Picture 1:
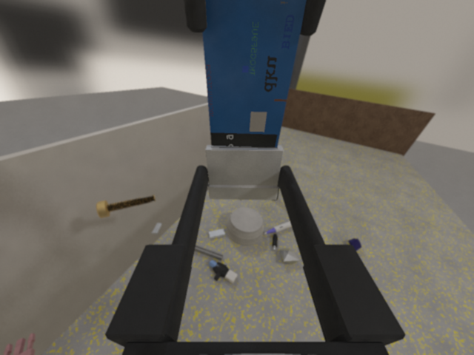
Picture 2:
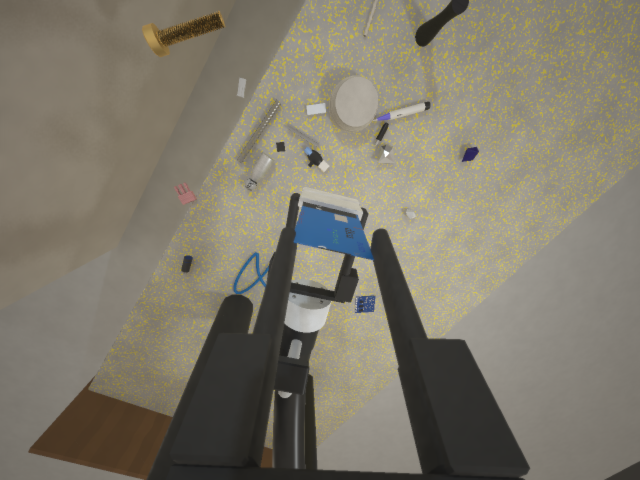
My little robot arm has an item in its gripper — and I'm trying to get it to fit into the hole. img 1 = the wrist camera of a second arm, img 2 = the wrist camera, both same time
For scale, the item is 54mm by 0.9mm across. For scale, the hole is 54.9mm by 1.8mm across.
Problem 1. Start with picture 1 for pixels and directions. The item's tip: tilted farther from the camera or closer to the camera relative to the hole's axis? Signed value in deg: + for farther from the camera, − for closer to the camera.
3.8
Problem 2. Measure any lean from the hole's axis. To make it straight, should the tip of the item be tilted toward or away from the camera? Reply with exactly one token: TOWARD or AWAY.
TOWARD
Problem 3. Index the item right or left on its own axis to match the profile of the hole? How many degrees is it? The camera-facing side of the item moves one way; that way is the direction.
0.0 degrees
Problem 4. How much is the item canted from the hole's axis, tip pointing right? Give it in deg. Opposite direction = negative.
-1.4
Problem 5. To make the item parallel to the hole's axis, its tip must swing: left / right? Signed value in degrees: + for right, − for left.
1.4
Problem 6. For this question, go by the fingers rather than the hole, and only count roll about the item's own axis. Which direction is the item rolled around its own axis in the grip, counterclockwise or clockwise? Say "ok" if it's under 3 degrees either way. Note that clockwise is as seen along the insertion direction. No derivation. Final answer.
clockwise
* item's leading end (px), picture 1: [244, 146]
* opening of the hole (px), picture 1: [244, 147]
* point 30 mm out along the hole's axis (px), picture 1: [245, 109]
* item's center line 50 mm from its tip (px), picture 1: [248, 76]
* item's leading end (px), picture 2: [330, 209]
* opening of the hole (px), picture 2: [330, 209]
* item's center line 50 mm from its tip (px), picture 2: [331, 229]
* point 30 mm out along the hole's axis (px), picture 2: [331, 217]
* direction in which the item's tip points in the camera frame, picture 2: [0.03, -0.44, 0.90]
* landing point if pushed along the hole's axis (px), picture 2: [330, 209]
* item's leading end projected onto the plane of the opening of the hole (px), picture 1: [244, 147]
